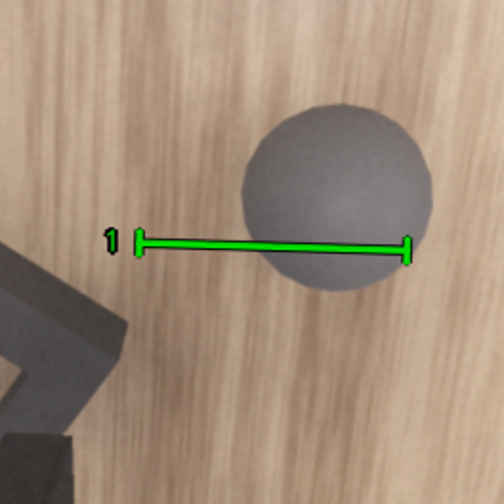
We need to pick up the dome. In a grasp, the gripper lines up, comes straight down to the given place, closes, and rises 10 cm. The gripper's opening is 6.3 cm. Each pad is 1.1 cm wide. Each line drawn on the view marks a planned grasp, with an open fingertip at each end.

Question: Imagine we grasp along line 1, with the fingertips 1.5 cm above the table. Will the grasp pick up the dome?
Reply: No
